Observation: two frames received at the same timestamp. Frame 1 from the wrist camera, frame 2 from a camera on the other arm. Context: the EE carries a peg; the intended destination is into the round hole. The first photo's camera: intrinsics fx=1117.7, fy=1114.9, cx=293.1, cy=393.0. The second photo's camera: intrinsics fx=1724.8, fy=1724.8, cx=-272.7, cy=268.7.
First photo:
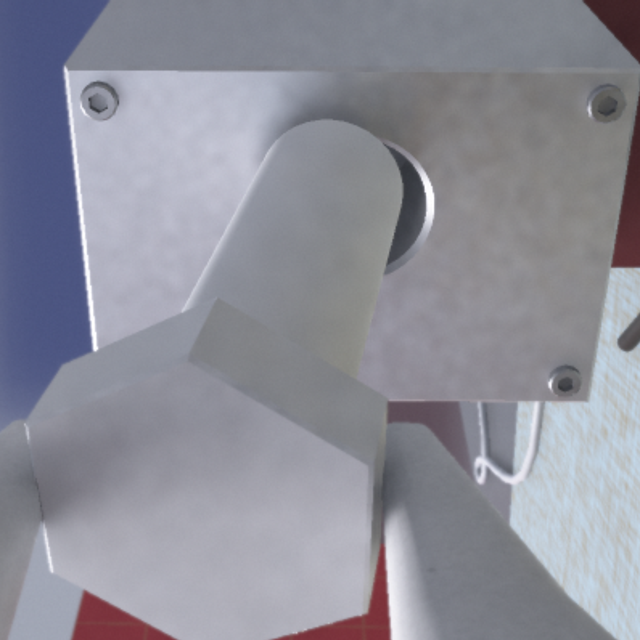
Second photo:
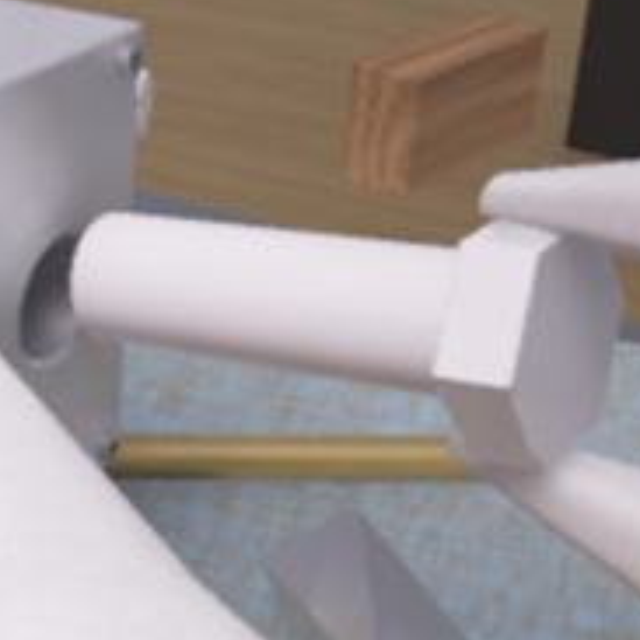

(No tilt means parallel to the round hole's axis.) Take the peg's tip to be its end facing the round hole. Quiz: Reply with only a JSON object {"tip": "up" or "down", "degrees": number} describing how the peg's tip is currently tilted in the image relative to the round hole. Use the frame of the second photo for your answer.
{"tip": "down", "degrees": 7.1}
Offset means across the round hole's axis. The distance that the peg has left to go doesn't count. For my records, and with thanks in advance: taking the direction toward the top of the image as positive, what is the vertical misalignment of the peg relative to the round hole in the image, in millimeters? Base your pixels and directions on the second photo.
+7.0 mm
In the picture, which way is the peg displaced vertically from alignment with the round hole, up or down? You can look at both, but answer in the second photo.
Up
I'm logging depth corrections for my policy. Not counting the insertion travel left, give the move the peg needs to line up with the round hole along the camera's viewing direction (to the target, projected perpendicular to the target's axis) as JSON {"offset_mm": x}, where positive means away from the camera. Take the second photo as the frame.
{"offset_mm": -3.5}
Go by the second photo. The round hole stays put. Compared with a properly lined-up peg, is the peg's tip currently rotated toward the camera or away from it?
The tip is rotated 7.4° away from the camera.
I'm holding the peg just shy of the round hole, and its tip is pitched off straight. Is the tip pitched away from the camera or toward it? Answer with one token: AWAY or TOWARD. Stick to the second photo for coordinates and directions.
AWAY
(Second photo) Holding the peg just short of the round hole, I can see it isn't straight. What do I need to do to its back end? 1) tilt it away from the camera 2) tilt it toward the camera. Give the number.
1
